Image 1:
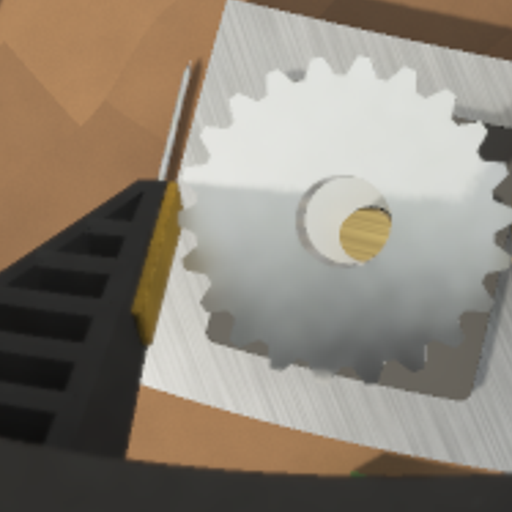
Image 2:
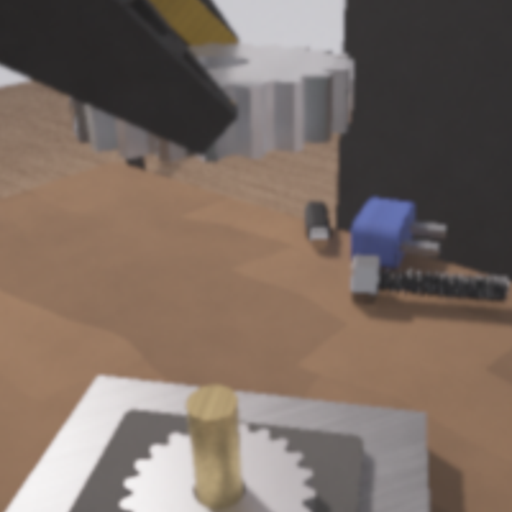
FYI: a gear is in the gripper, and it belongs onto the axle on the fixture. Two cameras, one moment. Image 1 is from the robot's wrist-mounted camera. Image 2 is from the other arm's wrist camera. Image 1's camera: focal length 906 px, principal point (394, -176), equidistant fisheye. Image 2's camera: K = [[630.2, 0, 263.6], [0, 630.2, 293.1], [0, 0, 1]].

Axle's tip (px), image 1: (366, 235)
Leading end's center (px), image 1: (349, 220)
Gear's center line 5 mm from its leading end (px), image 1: (346, 220)
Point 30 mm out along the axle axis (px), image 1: (359, 240)
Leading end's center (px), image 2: (214, 122)
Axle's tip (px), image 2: (212, 402)
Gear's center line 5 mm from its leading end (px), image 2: (212, 92)
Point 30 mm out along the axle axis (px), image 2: (202, 287)
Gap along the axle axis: 63.2 mm
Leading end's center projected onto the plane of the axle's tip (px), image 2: (231, 401)
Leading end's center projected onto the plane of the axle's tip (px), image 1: (366, 216)
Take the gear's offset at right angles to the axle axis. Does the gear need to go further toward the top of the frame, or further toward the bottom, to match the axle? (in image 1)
Further toward the bottom
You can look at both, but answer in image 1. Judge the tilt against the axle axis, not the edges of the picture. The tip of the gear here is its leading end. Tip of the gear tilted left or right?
Right
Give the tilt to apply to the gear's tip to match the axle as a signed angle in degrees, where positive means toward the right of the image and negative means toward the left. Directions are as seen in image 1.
-2°
